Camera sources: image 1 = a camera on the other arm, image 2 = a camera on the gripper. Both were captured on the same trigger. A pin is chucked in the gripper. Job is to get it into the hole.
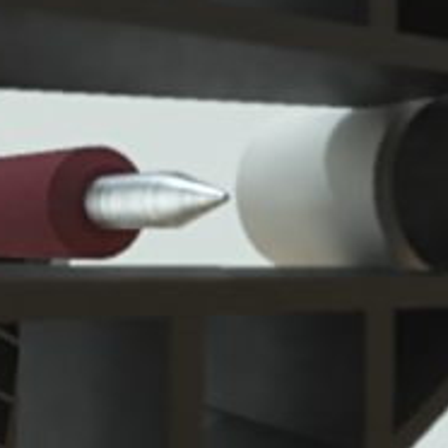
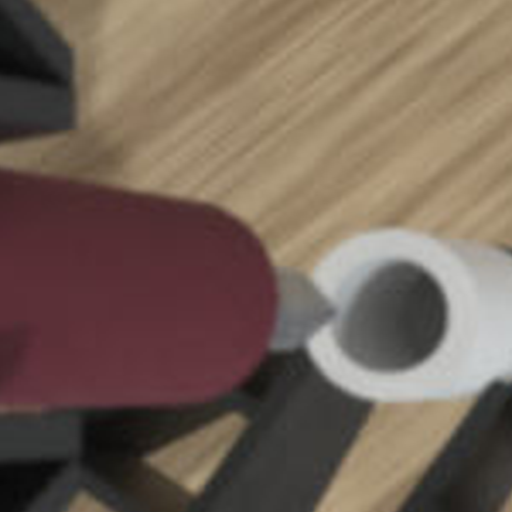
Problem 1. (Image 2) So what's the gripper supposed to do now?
It's lined up and straight, so push it straight in.
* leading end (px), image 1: x=226, y=197
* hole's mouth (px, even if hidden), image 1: x=297, y=192
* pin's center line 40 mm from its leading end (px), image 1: x=13, y=206
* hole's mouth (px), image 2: x=387, y=315
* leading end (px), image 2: x=331, y=312
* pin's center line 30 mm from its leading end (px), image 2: x=96, y=295
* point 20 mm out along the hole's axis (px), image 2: x=260, y=307
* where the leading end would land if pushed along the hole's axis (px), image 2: x=383, y=315
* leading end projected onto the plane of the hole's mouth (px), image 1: x=295, y=195
